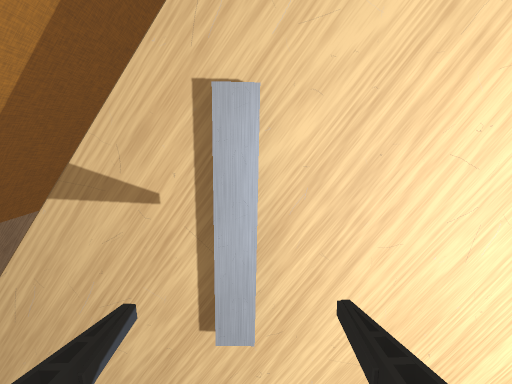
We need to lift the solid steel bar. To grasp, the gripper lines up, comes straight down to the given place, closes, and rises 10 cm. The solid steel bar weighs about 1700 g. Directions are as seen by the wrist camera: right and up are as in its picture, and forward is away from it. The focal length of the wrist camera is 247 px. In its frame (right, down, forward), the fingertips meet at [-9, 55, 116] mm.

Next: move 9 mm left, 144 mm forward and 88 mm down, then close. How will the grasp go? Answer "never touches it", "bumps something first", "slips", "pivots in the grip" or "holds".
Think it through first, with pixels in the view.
Open fingertips: [194, 328] and [283, 326]
Their height above the table: 9 mm
Way in: clear.
The fingers overlap it by 13 mm from their tips.
Width at the pads: 39 mm
Once gripped, the pads press on it head-on.
Weight: about 1700 g
Center of mass: [236, 224], 114 mm horizontally from the middle of where it's gripped
That's more twist than the pads can resist.
Answer: pivots in the grip

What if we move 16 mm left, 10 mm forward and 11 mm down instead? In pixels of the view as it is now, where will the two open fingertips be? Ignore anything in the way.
[115, 323] and [298, 320]

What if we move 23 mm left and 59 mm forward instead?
[143, 270] and [276, 268]

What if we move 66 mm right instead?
[277, 310] and [476, 307]

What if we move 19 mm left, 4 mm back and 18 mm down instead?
[90, 354] and [297, 350]
